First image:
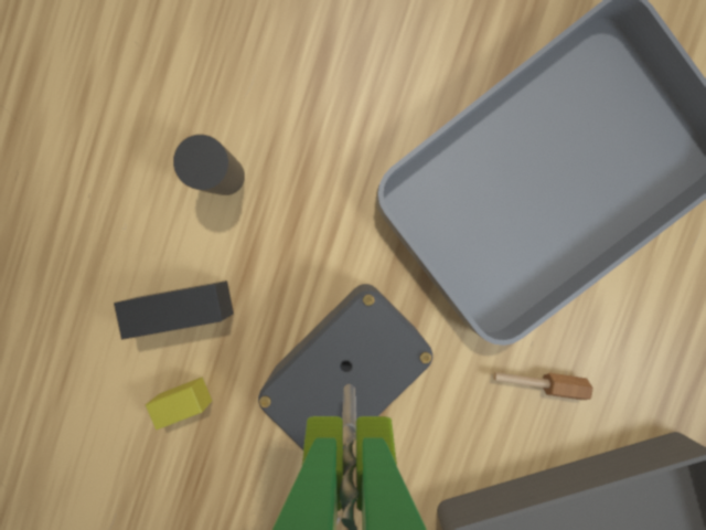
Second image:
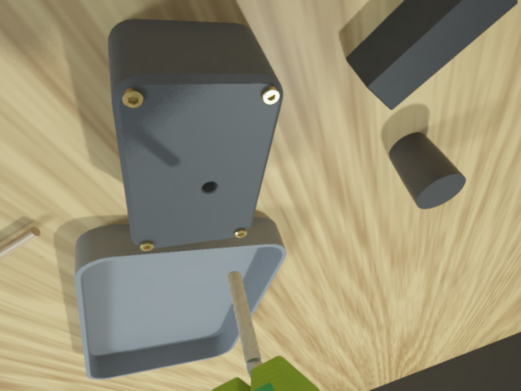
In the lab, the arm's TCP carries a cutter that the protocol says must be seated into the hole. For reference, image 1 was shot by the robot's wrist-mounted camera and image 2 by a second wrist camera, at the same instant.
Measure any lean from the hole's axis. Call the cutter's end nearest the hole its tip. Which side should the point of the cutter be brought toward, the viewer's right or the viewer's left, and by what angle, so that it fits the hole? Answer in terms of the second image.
The viewer's left, 2°
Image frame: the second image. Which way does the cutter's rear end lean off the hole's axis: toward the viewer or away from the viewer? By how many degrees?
2° toward
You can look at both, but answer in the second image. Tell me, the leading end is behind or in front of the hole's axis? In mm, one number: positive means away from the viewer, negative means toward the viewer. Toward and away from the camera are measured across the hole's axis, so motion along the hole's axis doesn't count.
3.5
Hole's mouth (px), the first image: (345, 366)
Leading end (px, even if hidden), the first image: (349, 389)
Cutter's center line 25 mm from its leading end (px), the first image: (349, 426)
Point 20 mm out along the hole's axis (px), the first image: (345, 383)
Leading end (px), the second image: (233, 274)
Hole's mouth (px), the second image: (210, 187)
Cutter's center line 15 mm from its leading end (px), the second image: (243, 319)
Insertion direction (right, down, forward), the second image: [-0.28, -0.75, 0.60]
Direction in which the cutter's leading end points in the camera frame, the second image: [-0.25, -0.73, 0.64]
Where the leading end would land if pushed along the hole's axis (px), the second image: (212, 193)
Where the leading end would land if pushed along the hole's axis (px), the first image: (349, 360)
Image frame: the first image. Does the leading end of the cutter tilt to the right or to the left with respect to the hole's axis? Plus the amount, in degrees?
0°
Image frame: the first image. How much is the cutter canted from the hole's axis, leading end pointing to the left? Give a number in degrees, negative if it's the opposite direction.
0
